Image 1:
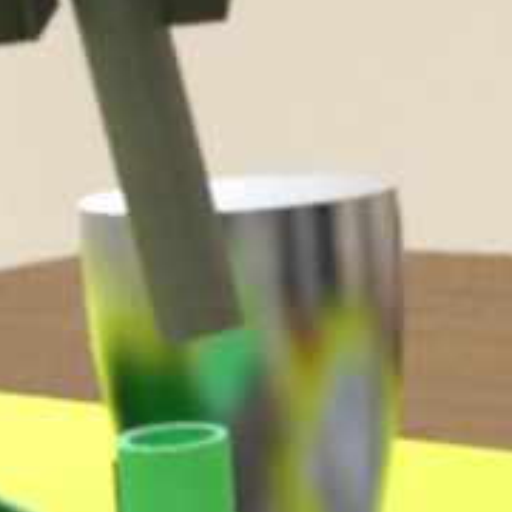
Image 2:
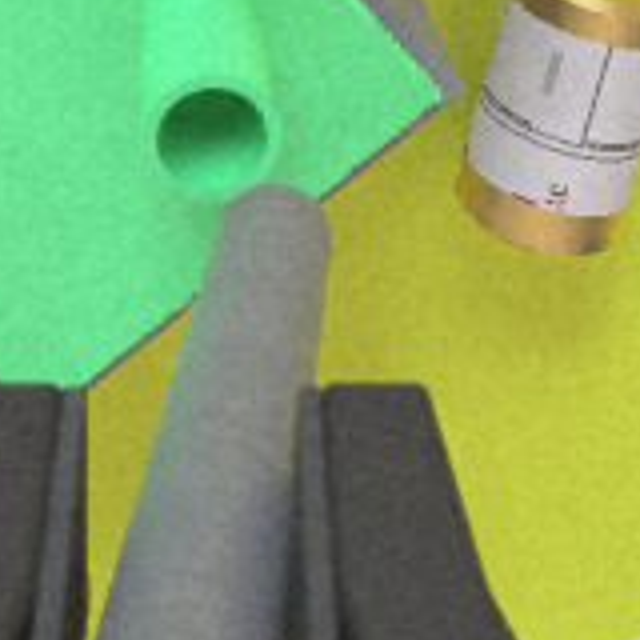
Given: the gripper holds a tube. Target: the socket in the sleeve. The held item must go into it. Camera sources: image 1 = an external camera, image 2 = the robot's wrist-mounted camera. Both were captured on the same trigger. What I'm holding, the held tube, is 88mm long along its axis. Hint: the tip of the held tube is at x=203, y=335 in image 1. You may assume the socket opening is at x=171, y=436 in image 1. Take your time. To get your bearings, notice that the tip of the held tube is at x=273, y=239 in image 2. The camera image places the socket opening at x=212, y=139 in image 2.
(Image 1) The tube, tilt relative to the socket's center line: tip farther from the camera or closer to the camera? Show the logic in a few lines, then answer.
If it were straight, the tube would be seen about 80° from end-on
It's seen about 87° from end-on
Its rear end leans 87 - 80 = 7° farther from the camera, so its tip points closer to the camera
Final answer: Closer
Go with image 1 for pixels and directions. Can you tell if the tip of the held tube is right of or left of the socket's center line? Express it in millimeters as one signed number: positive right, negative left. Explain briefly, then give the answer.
Tip at x=203, y=335, socket at x=171, y=436
Gap along the axis ≈ 14.5 mm
Pushed straight in, it lands at x=211, y=439
Its miss has a component of 39.5 px right
Scale that way ≈ 7.39 px/mm
Offset = 39.5 / 7.39 = 5.3 mm
Final answer: 5.3
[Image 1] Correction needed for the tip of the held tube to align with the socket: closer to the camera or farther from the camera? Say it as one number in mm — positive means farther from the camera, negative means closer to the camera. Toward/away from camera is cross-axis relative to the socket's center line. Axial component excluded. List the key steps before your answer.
Image 1: tip at x=203, y=335, socket at x=171, y=436
Image 2: tip at x=273, y=239, socket at x=212, y=139
Let g be the gap along the axis, d the offset away from image 1's camera, and s the offset to the right in image 1
s ≈ 5.3 mm
In image 1 it looks 13.3 mm out along the axis: 0.98 g + 0.22 d = 13.3
In image 2 it looks 10.6 mm out along the axis: 0.47 g - 0.88 d + 0.02 s = 10.6
Solving: g = 14.5 mm, d = -4.2 mm
Final answer: 4.2
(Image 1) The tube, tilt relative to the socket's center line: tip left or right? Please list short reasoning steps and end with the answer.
Tip at x=203, y=335
30 mm back along its center line: x=147, y=118
If it were straight, that would be at x=186, y=113
The difference has a component of 38.9 px left
At about 7.59 px/mm, that's 38.9 / 7.59 = 5.1 mm
Its rear end leans asin(5.1 / 30) = 10° that way, so its tip points right
Final answer: Right
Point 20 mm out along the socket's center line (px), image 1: x=160, y=293
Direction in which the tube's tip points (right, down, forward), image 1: [0.24, 0.97, 0.07]
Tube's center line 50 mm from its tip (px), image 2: x=207, y=562
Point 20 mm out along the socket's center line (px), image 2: x=221, y=237
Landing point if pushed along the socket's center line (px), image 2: x=262, y=168
